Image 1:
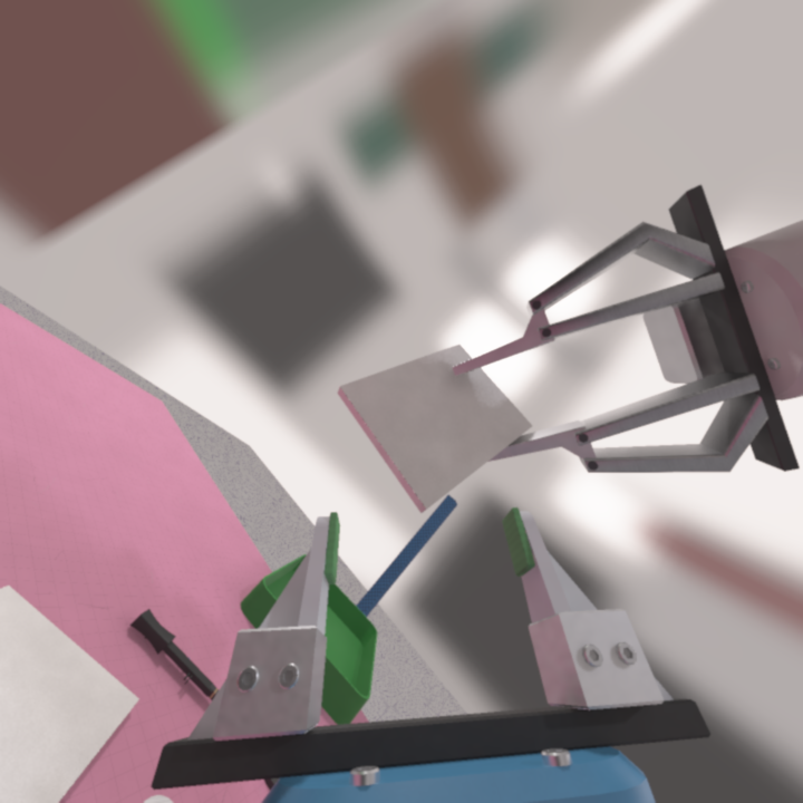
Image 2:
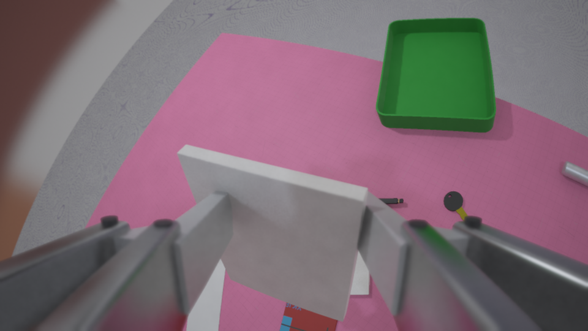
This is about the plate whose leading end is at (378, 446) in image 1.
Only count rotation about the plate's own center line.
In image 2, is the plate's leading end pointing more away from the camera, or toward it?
Away
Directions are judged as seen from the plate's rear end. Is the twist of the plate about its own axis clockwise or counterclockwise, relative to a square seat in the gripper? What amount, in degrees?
Clockwise, 24°
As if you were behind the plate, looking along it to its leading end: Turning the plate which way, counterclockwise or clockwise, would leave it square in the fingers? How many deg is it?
Counterclockwise, 24°
